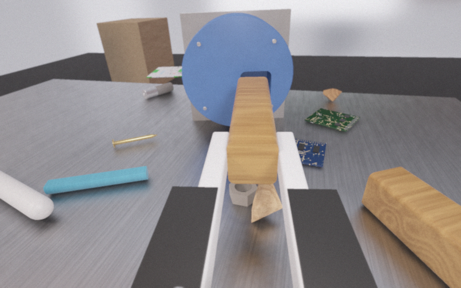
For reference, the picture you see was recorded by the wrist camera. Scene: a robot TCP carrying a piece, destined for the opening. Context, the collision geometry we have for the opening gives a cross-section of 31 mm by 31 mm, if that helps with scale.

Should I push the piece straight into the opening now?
Not yet. Tilt the piece's rear end 4° to the right, pivoting on its tip. Move the piece 4.0 mm to the right and 2.0 mm further from the camera. Then guide it straight in.

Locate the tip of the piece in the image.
(252, 91)

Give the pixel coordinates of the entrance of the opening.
(255, 86)

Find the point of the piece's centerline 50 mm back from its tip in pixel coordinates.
(252, 113)

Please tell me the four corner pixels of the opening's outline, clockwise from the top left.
(240, 71), (271, 70), (270, 100), (240, 101)

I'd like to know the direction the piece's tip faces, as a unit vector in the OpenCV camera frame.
[0.08, -0.52, 0.85]

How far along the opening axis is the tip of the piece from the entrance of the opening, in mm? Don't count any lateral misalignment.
Unclear from this far: roughly 0 to 26 mm. A closer look would help.

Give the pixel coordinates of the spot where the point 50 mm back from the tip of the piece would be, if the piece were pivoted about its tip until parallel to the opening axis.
(257, 111)
